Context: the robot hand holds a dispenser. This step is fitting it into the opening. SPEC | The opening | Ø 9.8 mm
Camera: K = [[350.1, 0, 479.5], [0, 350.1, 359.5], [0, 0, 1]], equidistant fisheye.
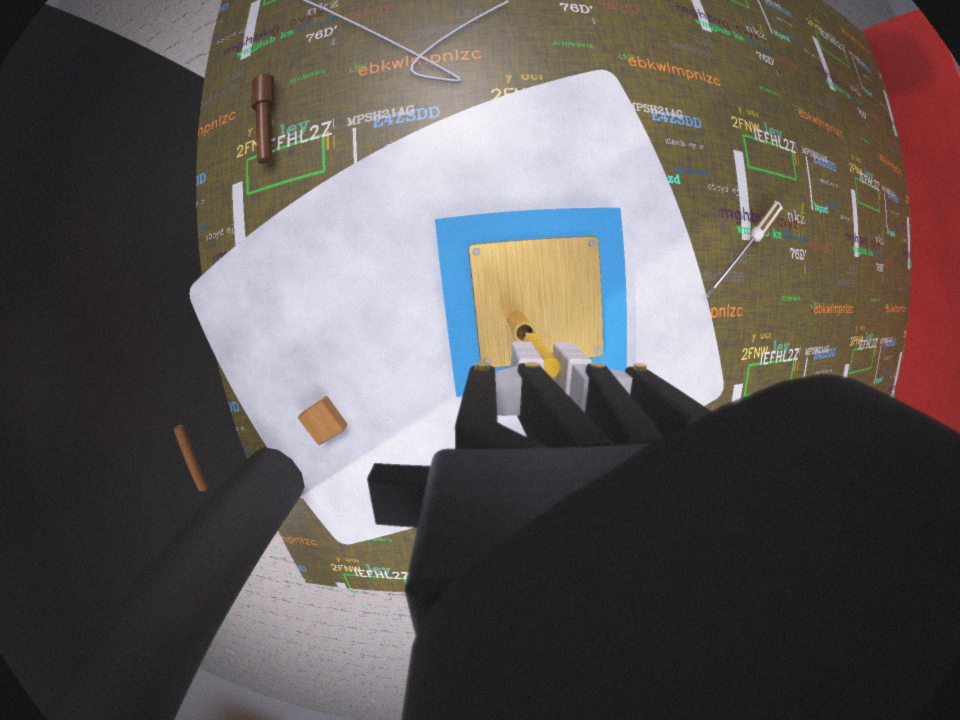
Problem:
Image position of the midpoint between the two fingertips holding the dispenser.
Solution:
(542, 359)
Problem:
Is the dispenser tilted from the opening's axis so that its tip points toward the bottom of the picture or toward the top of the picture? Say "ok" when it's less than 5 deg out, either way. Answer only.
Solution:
ok
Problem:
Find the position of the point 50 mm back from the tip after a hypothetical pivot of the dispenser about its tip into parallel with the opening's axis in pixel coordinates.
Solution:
(542, 357)
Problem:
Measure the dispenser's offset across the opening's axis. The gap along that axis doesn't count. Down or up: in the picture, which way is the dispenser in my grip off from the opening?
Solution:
up
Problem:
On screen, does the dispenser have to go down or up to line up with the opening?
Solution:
Down
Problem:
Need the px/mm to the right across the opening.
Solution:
1.7
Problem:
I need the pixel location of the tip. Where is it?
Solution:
(526, 333)
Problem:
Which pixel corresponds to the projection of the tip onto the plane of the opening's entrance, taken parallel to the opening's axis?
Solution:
(524, 331)
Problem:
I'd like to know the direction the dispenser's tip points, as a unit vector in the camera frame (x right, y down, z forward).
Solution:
[0.00, -0.27, 0.96]
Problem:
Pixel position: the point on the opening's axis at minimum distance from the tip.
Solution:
(526, 335)
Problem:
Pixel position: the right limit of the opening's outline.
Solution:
(533, 333)
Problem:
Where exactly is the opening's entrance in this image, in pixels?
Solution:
(524, 332)
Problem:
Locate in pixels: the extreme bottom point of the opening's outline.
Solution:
(524, 341)
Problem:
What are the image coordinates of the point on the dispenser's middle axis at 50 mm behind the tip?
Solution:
(542, 357)
